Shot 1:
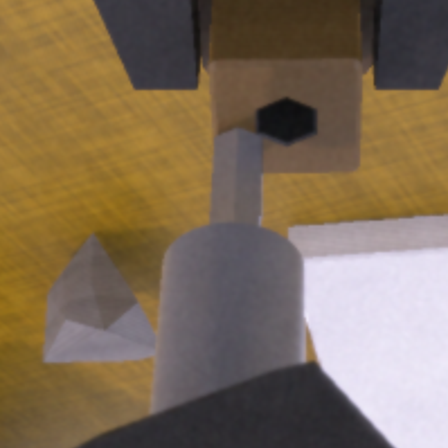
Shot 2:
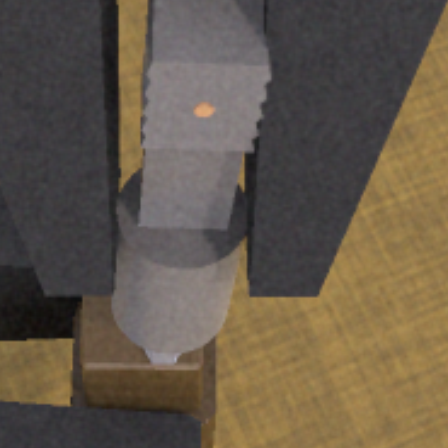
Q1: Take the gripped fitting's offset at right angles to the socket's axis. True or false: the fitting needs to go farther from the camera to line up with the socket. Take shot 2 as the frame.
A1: True
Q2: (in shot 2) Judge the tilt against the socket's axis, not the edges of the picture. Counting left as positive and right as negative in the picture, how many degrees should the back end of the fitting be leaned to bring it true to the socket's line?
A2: 3°
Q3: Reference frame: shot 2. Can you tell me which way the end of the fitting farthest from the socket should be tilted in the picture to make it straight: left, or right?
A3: Left
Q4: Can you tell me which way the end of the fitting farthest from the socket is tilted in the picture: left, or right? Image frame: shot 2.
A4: Right
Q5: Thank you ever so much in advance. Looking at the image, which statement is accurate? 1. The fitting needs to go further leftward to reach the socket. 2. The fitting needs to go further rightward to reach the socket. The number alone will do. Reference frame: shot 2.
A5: 1
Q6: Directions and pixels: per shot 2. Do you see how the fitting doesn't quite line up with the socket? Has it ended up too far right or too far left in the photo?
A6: It's ended up too far right.
